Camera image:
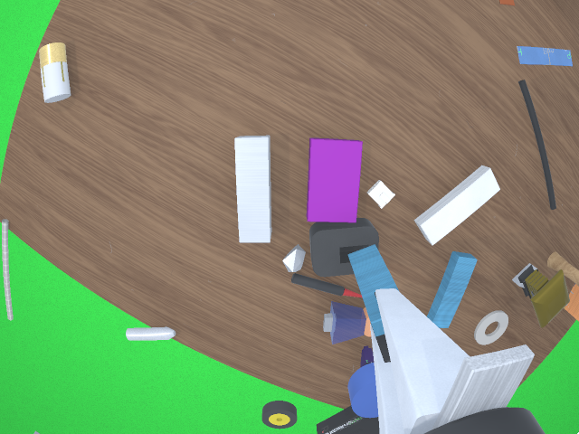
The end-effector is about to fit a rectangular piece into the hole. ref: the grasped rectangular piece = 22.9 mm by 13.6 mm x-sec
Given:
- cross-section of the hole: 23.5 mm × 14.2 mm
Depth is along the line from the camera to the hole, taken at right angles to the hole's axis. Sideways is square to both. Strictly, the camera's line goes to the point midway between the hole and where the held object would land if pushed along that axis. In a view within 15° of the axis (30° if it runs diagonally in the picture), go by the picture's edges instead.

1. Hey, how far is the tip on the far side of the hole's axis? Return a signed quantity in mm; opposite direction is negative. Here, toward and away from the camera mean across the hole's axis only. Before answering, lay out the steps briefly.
Tip at [363, 255], hole at [354, 254]
Gap along the axis ≈ 3.1 mm
Pushed straight in, it lands at [362, 254]
Its miss has a component of 3.6 px to the far side
Scale that way ≈ 1.1 px/mm
Offset = 3.6 / 1.1 = 3.3 mm
So: +3.3
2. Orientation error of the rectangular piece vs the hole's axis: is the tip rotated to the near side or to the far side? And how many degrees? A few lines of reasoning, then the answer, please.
If it were straight, the rectangular piece would be seen about 28° from end-on
It's seen about 33° from end-on
Its back end leans 33 - 28 = 5° to the far side, so its tip points to the near side
So: 5° to the near side
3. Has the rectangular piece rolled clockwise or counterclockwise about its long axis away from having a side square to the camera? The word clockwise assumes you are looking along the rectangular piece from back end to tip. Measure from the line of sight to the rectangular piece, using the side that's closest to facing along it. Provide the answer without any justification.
clockwise
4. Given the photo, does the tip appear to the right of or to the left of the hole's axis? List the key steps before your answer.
Tip at [363, 255], hole at [354, 254]
Gap along the axis ≈ 3.1 mm
Pushed straight in, it lands at [362, 254]
Its miss has a component of 7.4 px right
Scale that way ≈ 1.25 px/mm
Offset = 7.4 / 1.25 = 5.9 mm
So: right
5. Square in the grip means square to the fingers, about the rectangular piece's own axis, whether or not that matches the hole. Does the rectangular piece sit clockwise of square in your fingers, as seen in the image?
No
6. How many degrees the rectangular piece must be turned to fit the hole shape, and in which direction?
17° clockwise
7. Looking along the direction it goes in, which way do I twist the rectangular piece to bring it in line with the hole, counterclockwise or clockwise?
Twist it 17° clockwise.
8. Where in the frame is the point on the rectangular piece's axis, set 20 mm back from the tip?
[369, 269]
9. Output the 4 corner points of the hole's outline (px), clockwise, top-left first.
[339, 247], [368, 244], [368, 260], [340, 263]
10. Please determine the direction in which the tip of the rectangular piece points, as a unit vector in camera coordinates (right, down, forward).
[-0.01, -0.39, 0.92]
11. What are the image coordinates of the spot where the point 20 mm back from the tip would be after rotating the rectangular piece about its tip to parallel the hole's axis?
[369, 267]
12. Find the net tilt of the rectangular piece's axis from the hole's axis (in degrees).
5
